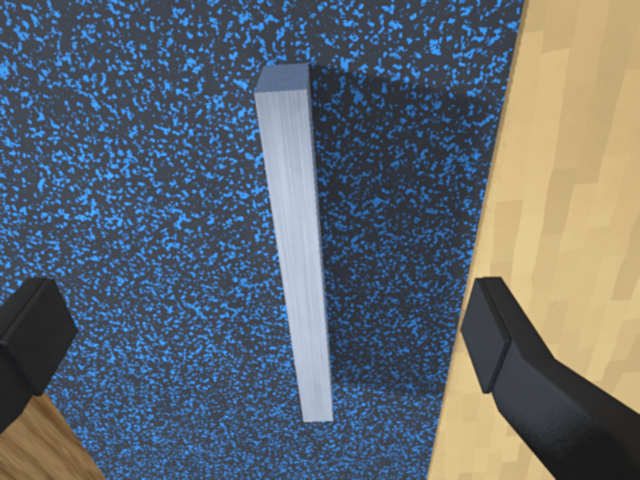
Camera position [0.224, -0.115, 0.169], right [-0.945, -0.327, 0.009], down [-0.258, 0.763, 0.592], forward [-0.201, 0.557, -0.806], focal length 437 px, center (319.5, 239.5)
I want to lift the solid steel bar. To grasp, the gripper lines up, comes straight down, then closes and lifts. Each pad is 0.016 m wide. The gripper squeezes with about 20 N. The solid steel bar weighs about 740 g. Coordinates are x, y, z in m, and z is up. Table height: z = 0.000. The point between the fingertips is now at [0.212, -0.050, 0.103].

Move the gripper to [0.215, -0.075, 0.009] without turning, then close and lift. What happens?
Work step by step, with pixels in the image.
Open fingertips: [182, 62] and [422, 62]
Their height above the table: 0.009 m
Way in: clear.
The fingers overlap it by 0.022 m from their tips.
Width at the pads: 0.016 m
Once gripped, the pads press on it head-on.
Weight: about 740 g
Center of mass: [305, 279], 0.092 m horizontally from the middle of where it's gripped
That's more twist than the pads can resist.
Answer: It swings in the fingers, since they grip too far from its center of mass.
